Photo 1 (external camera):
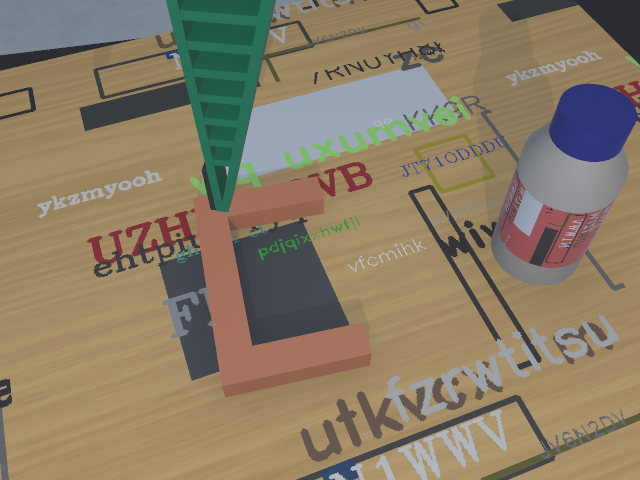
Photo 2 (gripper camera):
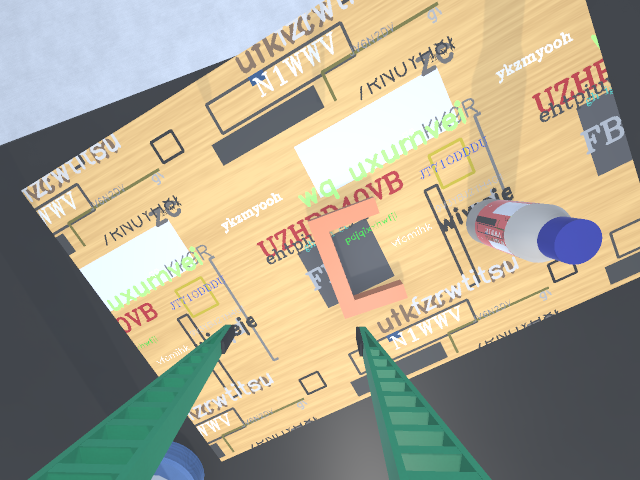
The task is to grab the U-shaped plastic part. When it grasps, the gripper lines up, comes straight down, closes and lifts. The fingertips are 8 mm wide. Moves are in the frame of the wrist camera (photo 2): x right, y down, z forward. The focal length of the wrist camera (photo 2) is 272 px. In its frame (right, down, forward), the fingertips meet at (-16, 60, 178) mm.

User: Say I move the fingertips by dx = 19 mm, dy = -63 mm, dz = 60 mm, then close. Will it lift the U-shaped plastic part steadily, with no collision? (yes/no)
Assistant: no

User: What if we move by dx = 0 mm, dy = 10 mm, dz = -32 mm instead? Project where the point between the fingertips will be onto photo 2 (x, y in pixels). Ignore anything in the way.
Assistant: (289, 369)

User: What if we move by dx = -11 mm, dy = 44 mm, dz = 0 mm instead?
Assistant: (278, 398)

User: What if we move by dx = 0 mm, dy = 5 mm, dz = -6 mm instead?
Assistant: (294, 342)

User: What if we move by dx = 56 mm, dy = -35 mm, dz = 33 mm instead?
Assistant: (371, 271)

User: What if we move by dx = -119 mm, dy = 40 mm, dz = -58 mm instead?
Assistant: (13, 466)

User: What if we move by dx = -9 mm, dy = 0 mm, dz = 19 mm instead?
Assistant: (285, 322)

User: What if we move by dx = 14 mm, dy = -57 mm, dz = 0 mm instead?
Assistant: (317, 243)

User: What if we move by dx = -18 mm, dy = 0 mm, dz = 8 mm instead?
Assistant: (269, 327)
